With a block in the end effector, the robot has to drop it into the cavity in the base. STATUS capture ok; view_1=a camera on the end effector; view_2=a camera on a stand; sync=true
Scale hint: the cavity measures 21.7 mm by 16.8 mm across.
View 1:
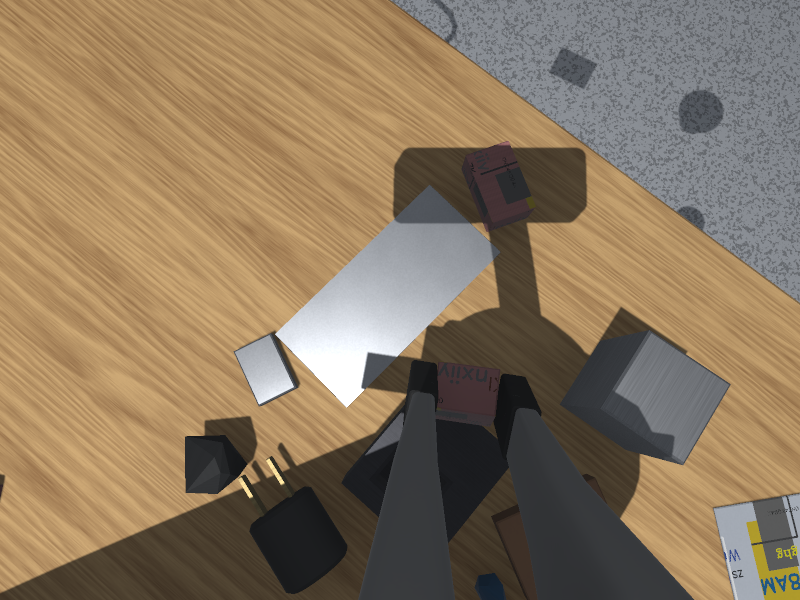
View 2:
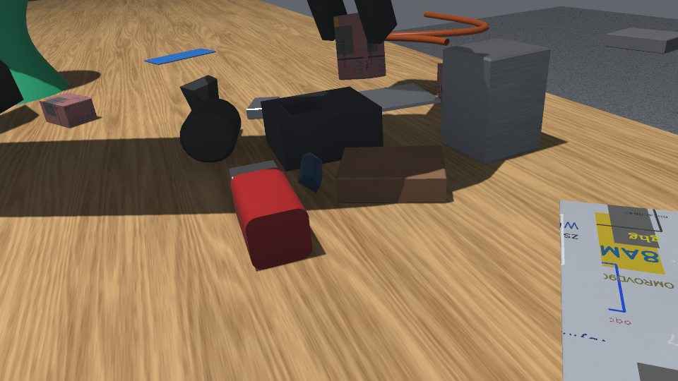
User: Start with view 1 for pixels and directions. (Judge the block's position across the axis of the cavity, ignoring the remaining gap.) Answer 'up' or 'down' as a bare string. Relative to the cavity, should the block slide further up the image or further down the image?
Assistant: down
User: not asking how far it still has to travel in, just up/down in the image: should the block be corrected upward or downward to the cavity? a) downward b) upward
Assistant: a
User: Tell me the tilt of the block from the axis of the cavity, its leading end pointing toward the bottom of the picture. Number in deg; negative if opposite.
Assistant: 9.6
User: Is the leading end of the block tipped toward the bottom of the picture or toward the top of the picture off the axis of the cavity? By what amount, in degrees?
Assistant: down, 9.6°
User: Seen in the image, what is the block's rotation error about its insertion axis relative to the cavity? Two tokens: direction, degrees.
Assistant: anticlockwise 32.3
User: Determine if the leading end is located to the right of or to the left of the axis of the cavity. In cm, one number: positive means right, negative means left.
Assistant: 1.99
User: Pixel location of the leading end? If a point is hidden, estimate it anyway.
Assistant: [465, 402]
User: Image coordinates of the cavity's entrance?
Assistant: [411, 481]
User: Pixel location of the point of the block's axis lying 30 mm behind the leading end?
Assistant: [466, 389]
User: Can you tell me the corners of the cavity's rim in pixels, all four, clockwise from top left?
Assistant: [404, 444], [447, 482], [418, 518], [375, 479]
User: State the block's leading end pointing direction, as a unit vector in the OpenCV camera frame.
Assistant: [0.10, 0.32, 0.94]
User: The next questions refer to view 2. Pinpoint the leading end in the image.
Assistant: [362, 78]
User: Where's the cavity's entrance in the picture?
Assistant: [302, 105]
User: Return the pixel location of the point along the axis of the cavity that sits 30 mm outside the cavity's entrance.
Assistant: [295, 45]
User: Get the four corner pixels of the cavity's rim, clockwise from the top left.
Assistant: [281, 102], [312, 97], [324, 108], [291, 113]
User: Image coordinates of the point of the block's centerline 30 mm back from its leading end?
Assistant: [358, 18]
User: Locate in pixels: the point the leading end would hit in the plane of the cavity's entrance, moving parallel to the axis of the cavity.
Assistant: [363, 92]
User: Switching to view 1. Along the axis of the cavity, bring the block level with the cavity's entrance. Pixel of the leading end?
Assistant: [462, 401]
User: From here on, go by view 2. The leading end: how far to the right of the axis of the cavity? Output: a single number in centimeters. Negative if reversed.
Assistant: 3.23
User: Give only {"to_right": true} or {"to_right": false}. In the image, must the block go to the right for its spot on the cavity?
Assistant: {"to_right": false}
